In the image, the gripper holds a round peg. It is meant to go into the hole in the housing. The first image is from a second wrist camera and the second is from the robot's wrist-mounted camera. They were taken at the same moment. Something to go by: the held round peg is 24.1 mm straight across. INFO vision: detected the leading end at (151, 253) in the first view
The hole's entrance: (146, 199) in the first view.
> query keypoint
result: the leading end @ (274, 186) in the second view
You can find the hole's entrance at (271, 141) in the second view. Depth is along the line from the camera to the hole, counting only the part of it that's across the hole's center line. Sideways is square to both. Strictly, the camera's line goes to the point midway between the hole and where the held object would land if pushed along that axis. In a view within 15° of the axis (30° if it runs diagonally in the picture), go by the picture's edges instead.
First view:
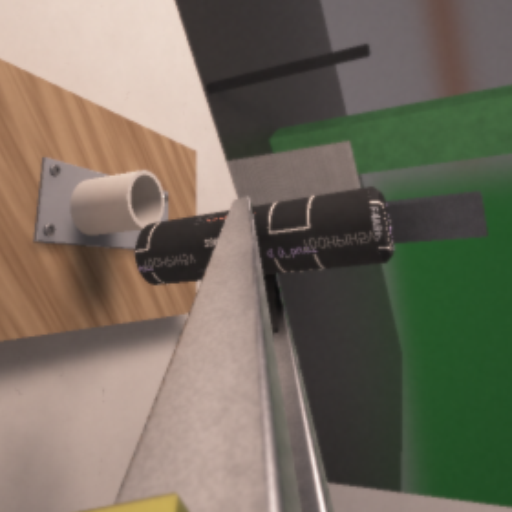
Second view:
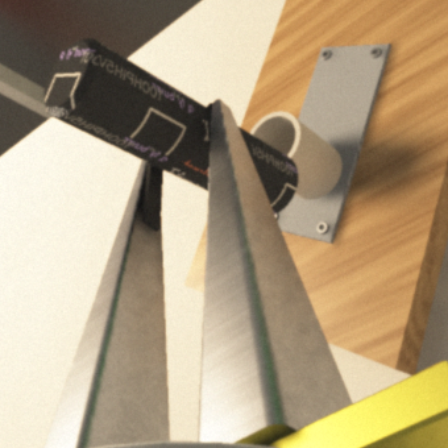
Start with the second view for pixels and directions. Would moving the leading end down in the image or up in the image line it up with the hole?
up

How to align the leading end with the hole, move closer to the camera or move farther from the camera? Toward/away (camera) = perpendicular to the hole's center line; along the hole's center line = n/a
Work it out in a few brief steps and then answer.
The second view: leading end at (274, 186), hole at (271, 141)
The first view: leading end at (151, 253), hole at (146, 199)
Let g be the gap along the axis, d the offset away from the second view's camera, and s the offset downward in the second view
s ≈ 14.4 mm
In the second view it looks -10.2 mm out along the axis: 0.69 g + 0.72 d - 0.03 s = -10.2
In the first view it looks 21.8 mm across the axis (down is positive): -0.83 d - 0.56 s = 21.8
Solving: g = 23.4 mm, d = -36.0 mm
=> farther

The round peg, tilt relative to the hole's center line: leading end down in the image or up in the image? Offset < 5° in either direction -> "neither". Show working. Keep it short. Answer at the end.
Leading end at (274, 186)
50 mm back along its center line: (177, 134)
If it were straight, that would be at (182, 129)
The difference has a component of 7.0 px down in the image
At about 3.2 px/mm, that's 7.0 / 3.2 = 2.2 mm
Its rear end leans asin(2.2 / 50) = 3° that way, so its leading end points up in the image
=> neither

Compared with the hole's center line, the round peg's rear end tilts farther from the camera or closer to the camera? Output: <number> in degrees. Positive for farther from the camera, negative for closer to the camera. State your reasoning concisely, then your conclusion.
Leading end at (274, 186)
50 mm back along its center line: (177, 134)
If it were straight, that would be at (182, 129)
The difference has a component of 2.1 px farther from the camera
At about 1.98 px/mm, that's 2.1 / 1.98 = 1.1 mm
Its rear end leans asin(1.1 / 50) = 1° that way, so its leading end points closer to the camera
=> 1
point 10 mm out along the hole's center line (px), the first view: (163, 196)
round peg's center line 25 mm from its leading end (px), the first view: (204, 246)
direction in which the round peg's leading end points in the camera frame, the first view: [-0.90, 0.20, 0.40]
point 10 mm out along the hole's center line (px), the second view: (258, 131)
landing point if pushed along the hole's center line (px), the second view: (308, 207)
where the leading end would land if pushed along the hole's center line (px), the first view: (106, 257)
